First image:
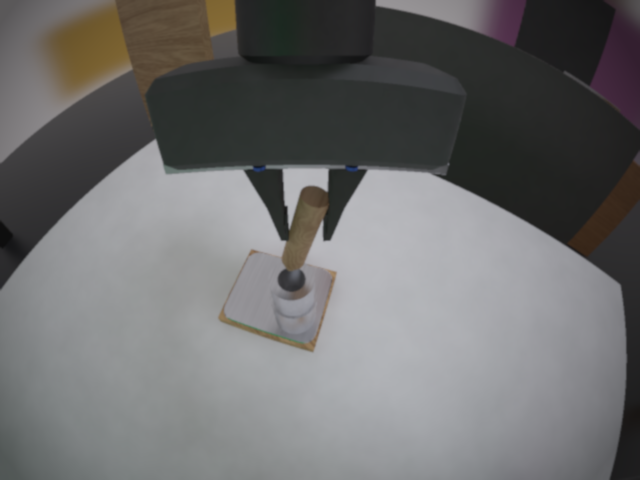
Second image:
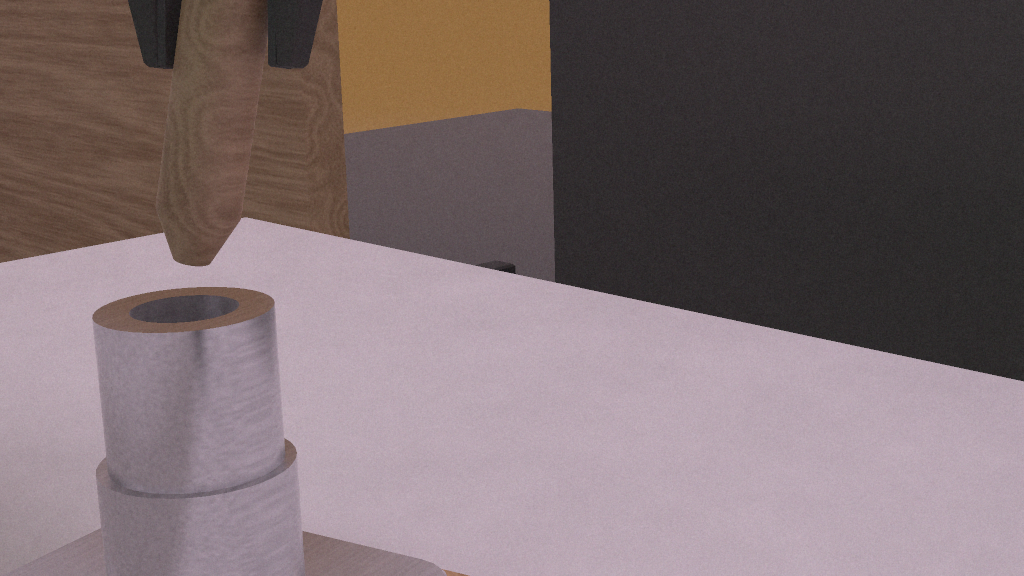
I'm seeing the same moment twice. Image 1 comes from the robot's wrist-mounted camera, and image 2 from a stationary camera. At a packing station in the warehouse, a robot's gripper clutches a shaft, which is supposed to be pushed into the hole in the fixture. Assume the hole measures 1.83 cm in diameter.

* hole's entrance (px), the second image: (184, 308)
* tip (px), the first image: (290, 266)
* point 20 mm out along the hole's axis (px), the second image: (174, 191)
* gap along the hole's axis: 7.2 mm
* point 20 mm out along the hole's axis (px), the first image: (289, 262)
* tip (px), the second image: (191, 260)
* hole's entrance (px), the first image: (291, 279)
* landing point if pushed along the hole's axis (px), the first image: (291, 272)
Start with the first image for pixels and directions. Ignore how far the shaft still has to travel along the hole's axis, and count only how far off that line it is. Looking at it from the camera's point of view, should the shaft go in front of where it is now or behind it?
front
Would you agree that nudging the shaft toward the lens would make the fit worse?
No
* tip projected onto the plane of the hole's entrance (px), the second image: (195, 300)
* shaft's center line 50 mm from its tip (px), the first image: (309, 214)
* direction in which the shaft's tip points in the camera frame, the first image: [-0.23, 0.59, 0.77]
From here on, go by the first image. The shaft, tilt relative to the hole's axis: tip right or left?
left
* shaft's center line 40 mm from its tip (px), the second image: (223, 28)
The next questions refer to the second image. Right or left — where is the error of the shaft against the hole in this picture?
Right
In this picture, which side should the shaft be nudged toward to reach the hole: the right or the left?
It should be nudged toward the left.
